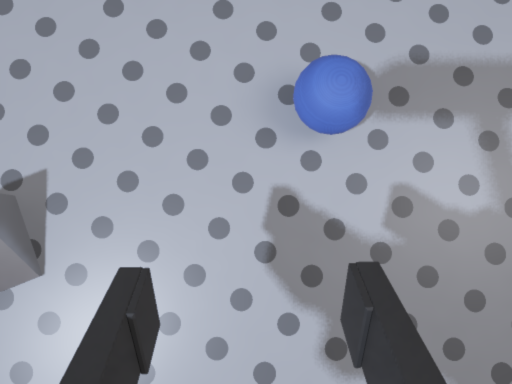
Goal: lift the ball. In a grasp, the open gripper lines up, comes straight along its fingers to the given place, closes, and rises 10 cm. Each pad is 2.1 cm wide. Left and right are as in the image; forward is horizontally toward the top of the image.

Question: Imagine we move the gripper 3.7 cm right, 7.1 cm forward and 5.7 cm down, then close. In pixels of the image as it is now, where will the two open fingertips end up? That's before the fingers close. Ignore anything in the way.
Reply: [274, 113] and [388, 111]

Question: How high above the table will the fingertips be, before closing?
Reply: 3.7 cm

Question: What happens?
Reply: The fingers miss it, and close on air.

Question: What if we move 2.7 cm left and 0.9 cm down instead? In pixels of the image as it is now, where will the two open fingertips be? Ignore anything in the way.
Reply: [73, 291] and [247, 287]

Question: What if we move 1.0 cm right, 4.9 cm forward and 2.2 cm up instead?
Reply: [181, 94] and [404, 91]
